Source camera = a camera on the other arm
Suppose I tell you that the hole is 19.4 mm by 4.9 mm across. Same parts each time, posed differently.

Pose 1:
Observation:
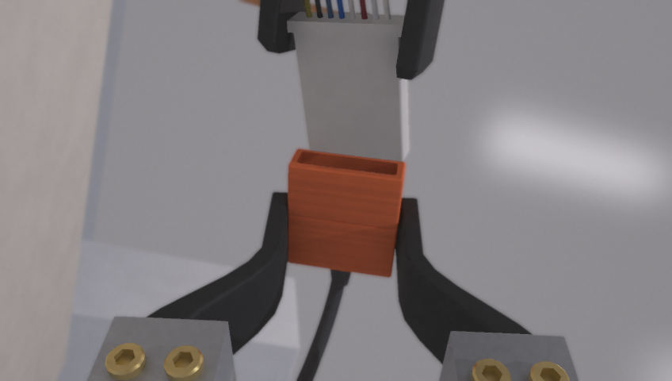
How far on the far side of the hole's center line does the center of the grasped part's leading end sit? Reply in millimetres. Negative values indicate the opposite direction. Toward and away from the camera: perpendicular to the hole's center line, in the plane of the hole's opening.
-0.8

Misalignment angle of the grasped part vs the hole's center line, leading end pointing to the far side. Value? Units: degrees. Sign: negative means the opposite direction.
3

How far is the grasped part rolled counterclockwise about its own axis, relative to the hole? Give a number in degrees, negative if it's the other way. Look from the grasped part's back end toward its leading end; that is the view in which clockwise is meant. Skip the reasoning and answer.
-12

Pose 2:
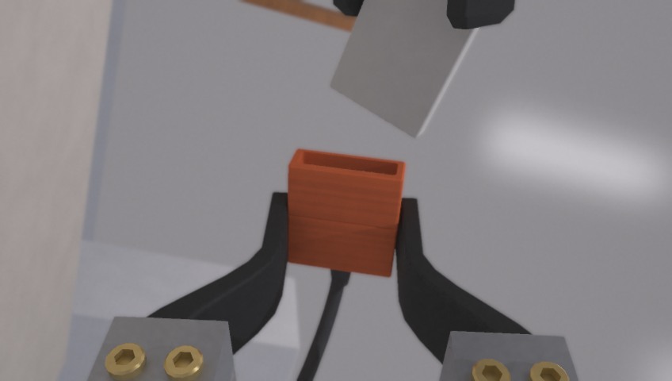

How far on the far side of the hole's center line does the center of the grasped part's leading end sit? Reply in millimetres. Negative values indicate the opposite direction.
-0.4

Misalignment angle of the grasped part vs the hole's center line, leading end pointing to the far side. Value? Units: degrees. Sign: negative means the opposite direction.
2

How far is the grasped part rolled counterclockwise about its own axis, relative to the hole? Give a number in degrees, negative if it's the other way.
-18

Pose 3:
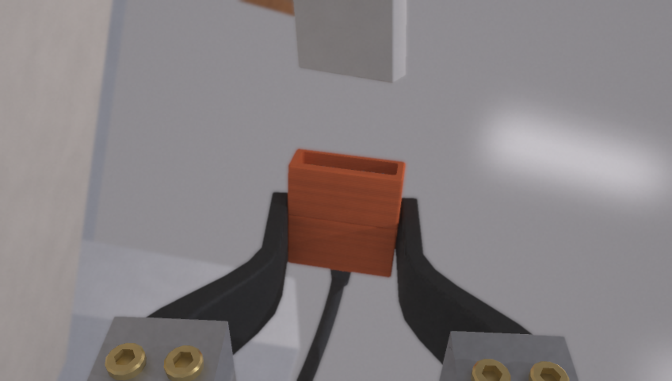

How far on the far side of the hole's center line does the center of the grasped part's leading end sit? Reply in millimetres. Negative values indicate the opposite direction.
-5.7

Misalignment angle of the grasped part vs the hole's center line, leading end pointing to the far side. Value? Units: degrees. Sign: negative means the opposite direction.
-3

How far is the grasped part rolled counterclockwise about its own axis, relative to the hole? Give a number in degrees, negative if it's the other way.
-25

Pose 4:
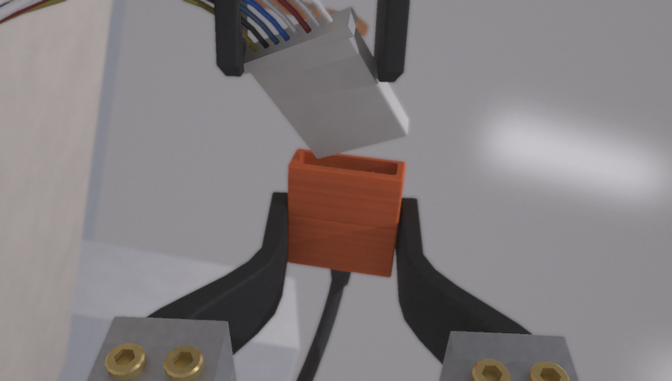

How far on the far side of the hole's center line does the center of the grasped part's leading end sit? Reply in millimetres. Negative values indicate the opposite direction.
-0.7

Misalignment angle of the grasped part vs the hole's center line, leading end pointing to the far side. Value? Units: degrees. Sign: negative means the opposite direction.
20

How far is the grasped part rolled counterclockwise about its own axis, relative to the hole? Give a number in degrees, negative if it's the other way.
-2

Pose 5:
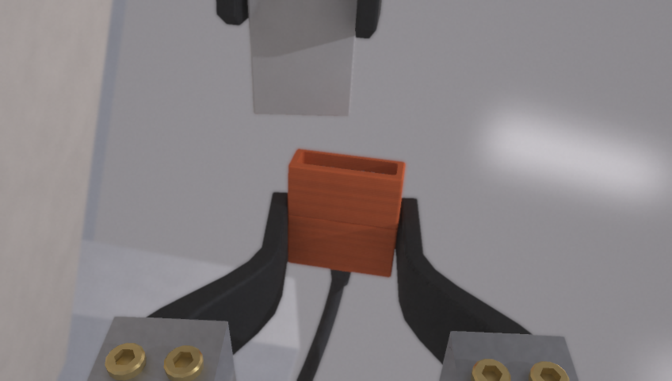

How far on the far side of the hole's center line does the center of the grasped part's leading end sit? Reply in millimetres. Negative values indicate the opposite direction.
7.8

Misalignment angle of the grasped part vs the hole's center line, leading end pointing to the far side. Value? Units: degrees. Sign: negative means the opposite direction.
7

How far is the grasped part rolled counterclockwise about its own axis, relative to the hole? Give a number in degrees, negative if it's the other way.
12

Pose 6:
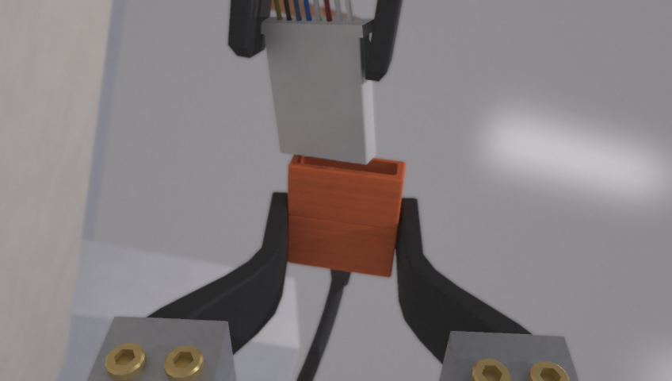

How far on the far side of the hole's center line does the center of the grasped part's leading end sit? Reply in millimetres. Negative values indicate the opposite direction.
0.3

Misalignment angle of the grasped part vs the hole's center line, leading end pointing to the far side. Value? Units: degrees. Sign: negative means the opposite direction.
-3

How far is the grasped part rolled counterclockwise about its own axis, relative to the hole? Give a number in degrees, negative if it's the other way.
-16

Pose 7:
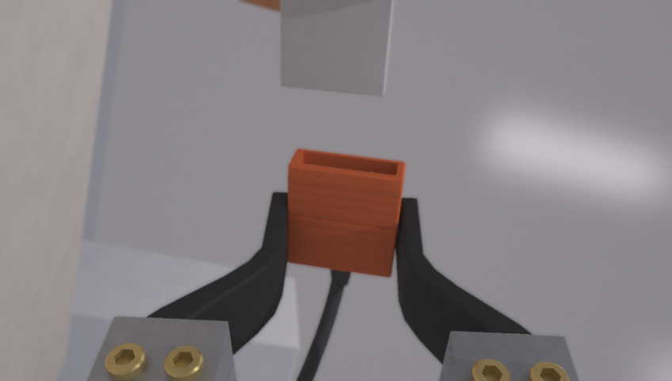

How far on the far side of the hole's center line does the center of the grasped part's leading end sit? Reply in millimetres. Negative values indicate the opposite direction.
1.9

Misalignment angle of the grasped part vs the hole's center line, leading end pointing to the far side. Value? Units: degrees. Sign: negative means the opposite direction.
0

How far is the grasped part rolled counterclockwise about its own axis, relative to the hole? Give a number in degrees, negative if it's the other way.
2

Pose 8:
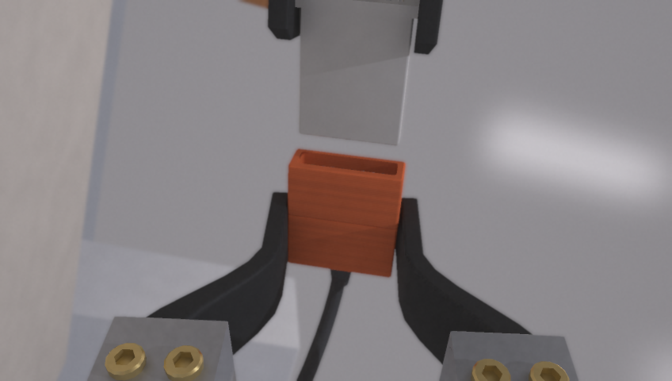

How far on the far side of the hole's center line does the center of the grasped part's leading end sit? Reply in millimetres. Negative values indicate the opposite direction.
0.0

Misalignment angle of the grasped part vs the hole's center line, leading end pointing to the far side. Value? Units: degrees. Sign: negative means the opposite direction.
0

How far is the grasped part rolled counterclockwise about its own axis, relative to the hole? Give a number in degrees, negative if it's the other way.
0
